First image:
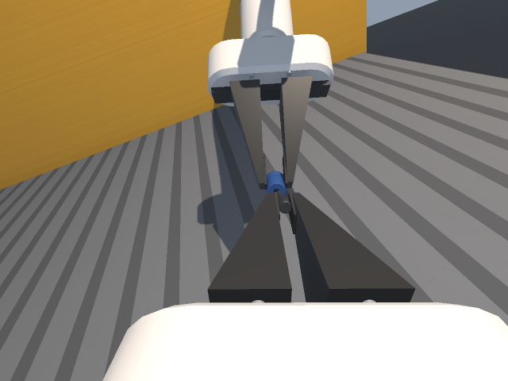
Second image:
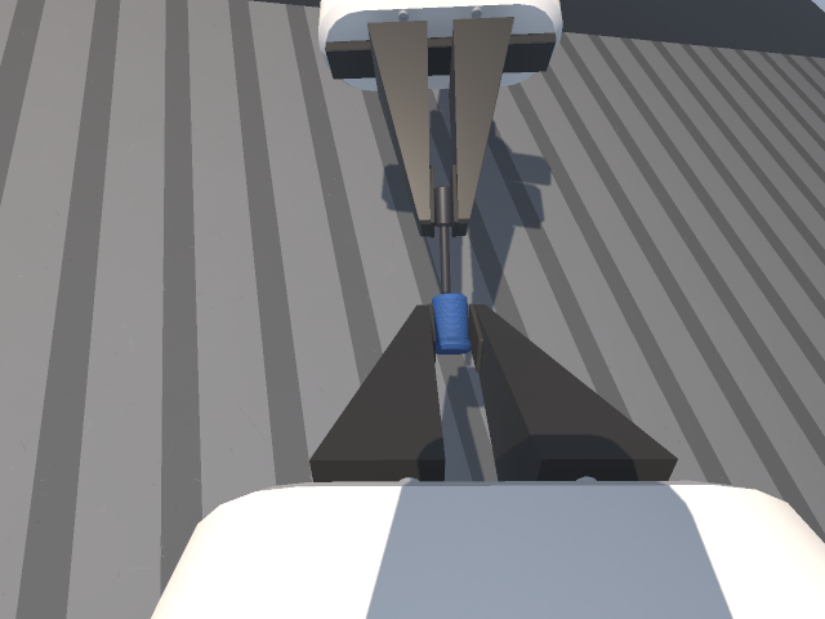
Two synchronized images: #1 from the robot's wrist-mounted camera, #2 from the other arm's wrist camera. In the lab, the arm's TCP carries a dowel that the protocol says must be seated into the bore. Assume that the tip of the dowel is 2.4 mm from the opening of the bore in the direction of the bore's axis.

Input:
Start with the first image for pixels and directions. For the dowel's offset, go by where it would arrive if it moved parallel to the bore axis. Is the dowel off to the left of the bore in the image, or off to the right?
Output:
It's off to the right.

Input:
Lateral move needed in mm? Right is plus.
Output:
-1.6 mm

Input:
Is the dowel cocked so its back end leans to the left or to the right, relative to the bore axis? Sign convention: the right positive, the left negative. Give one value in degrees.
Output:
3

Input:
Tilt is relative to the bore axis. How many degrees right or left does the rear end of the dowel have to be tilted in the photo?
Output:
3° left.

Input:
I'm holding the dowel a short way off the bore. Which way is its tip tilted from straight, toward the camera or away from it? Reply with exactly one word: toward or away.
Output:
away
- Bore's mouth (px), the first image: (276,191)
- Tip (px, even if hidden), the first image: (278,192)
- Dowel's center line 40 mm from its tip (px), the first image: (284,205)
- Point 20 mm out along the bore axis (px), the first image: (278,204)
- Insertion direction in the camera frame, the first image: [0.01, -0.47, 0.89]
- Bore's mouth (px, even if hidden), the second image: (449,298)
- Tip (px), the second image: (445,293)
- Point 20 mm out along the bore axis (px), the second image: (448,256)
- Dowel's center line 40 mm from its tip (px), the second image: (443,203)
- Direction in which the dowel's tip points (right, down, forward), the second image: [0.03, 1.00, 0.01]
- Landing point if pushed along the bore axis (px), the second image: (446,298)
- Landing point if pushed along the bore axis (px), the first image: (278,191)
